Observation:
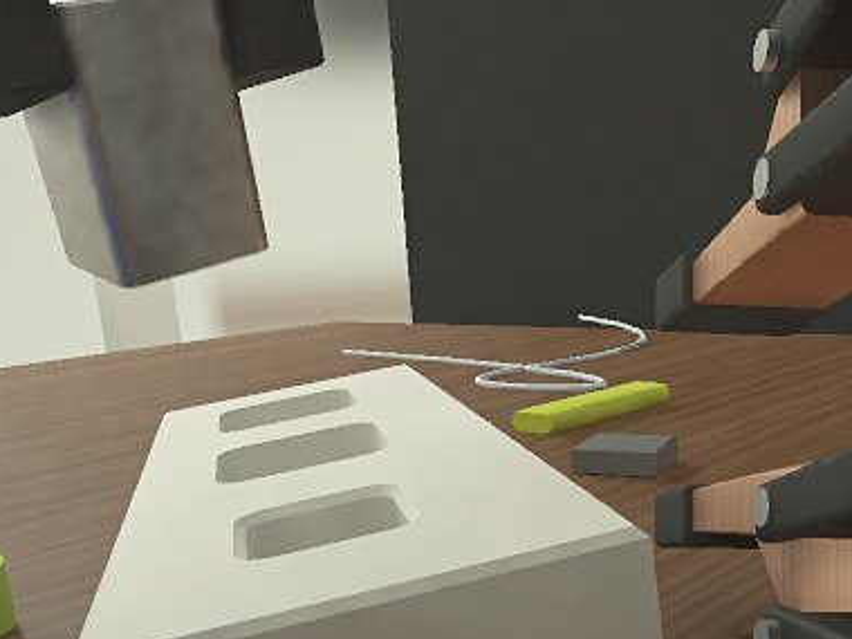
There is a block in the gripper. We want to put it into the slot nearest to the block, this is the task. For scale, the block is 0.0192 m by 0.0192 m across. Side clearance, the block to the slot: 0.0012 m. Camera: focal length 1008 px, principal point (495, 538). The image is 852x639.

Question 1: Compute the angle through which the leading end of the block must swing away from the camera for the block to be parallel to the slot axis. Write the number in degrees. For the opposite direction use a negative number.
-14
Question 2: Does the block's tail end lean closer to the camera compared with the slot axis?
Yes
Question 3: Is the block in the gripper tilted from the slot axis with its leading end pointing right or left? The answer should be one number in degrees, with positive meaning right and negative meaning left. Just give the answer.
-1
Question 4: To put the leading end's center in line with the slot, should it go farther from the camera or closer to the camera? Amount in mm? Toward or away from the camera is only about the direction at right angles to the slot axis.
Farther, 1.0 mm
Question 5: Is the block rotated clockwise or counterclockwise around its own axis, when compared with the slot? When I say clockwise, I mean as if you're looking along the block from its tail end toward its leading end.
Counterclockwise
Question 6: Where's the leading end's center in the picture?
(169, 256)
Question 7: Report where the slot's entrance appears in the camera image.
(322, 518)
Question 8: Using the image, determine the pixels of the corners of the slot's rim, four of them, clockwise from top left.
(242, 516), (388, 483), (412, 521), (244, 560)
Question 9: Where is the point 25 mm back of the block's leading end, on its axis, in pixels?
(111, 28)
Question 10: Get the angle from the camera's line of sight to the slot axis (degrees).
74°
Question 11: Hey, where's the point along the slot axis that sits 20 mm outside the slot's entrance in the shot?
(289, 374)
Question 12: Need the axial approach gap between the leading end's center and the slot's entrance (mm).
36.9 mm
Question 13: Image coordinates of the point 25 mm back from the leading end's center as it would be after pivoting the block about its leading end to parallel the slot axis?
(110, 32)
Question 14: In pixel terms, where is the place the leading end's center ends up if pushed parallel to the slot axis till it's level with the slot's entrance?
(242, 539)
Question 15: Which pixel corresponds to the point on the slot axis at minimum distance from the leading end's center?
(258, 240)
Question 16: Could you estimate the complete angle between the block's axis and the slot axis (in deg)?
14°
